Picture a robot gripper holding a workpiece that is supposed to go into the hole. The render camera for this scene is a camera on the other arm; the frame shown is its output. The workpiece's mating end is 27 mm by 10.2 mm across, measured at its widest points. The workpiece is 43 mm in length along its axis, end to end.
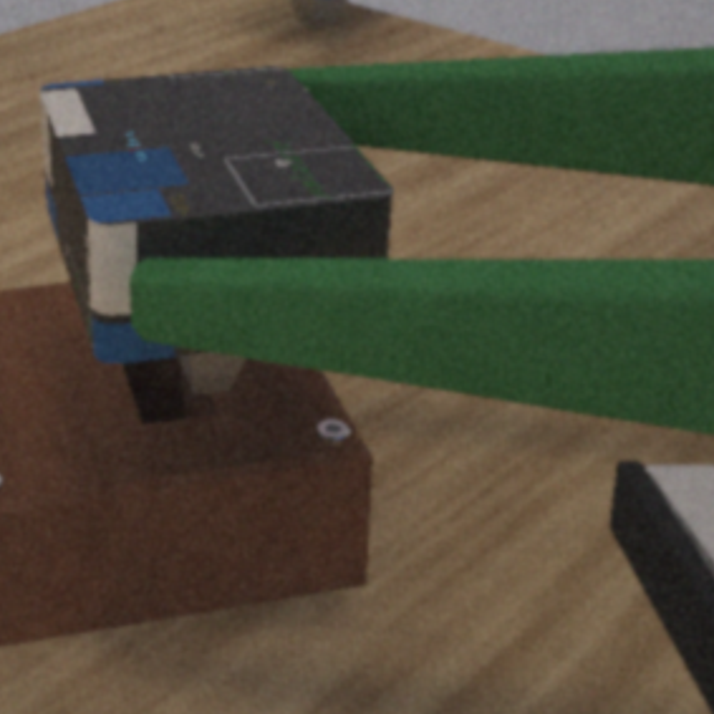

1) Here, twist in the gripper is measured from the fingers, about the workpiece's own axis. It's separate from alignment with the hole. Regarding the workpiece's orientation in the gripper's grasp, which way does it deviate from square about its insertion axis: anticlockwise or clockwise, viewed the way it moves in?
Anticlockwise
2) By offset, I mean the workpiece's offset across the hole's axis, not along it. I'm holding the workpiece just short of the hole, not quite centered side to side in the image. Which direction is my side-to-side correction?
Leftward.
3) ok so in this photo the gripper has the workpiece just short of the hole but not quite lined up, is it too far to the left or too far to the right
too far to the right
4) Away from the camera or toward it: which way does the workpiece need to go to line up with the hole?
away
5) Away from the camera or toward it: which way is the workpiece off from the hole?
toward
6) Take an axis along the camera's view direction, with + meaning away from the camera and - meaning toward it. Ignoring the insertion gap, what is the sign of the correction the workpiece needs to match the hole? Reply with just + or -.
+
